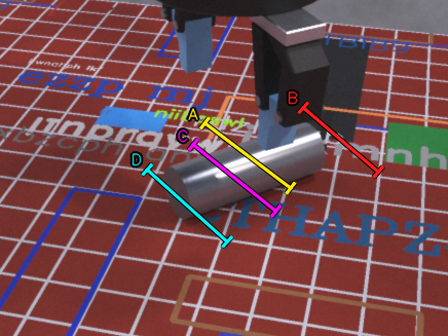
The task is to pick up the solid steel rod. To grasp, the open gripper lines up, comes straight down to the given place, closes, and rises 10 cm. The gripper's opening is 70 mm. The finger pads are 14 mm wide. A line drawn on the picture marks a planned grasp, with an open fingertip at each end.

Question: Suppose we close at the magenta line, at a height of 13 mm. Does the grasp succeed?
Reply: Yes
